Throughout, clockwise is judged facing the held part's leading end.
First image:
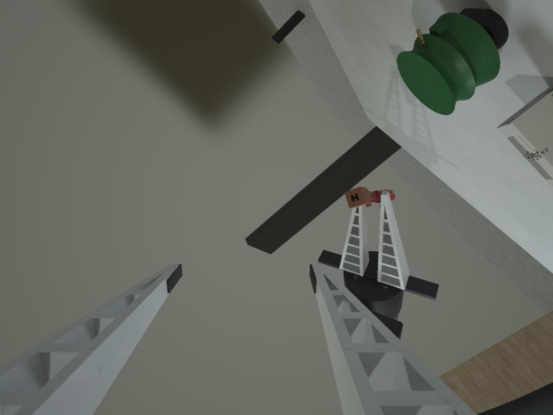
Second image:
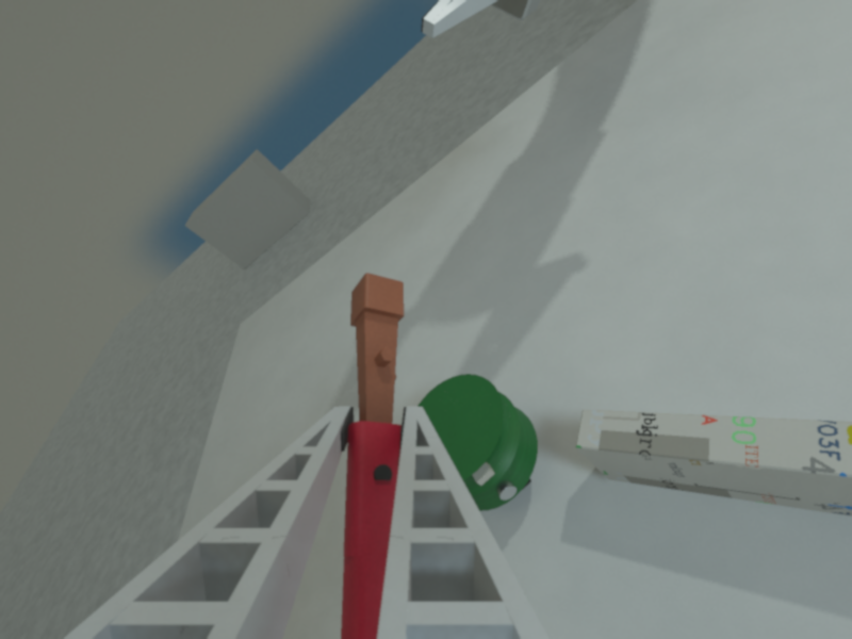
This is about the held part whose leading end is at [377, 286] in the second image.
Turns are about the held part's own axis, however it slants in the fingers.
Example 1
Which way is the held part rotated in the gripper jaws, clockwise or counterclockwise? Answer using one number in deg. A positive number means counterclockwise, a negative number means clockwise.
28.7
